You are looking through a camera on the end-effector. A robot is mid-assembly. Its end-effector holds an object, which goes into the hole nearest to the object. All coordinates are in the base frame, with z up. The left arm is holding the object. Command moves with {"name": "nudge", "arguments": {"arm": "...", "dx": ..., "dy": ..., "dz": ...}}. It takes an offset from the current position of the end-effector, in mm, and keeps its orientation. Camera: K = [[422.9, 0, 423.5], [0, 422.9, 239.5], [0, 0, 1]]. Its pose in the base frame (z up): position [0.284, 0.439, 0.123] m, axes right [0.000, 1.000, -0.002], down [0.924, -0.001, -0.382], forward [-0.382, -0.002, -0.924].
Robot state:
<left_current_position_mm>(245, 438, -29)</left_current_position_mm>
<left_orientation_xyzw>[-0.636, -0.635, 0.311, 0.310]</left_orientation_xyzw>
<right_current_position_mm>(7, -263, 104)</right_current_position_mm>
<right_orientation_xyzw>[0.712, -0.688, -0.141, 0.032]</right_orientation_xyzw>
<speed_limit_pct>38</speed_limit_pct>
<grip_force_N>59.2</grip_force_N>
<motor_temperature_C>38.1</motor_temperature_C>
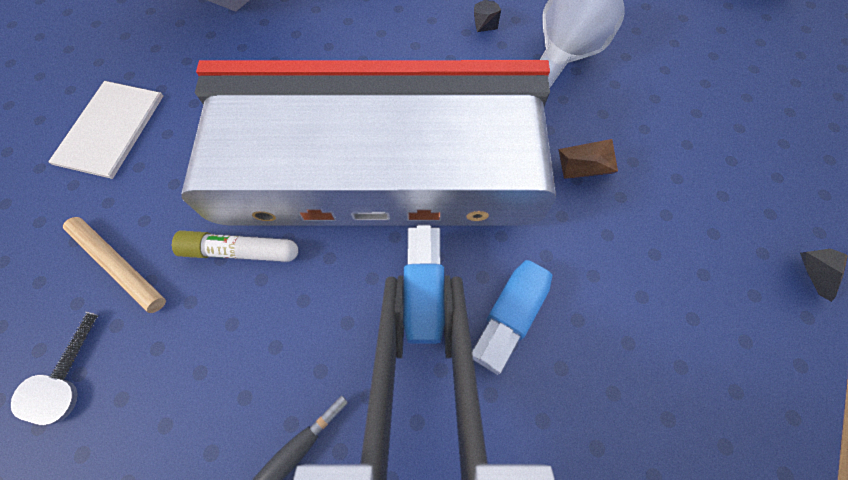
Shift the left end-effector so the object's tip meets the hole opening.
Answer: {"name": "nudge", "arguments": {"arm": "left", "dx": -5, "dy": 0, "dz": 4}}
